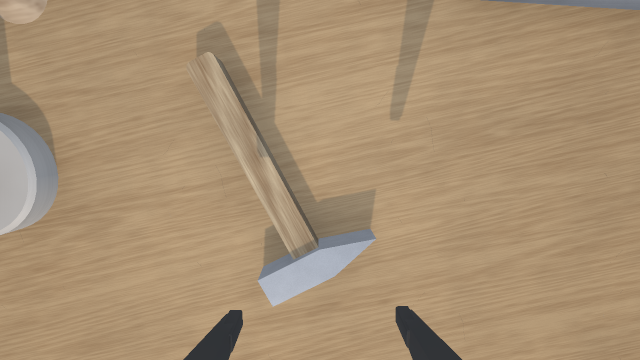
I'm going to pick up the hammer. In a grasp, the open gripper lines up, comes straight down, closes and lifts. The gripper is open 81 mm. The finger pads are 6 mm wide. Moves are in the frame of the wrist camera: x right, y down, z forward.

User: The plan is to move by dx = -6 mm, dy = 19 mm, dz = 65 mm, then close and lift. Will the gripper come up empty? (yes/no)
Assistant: yes

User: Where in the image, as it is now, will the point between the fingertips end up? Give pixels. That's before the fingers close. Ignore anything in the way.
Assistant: (311, 300)

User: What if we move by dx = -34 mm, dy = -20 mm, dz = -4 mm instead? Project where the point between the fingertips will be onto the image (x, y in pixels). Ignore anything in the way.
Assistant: (252, 281)

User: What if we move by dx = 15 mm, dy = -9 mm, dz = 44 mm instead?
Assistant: (342, 271)
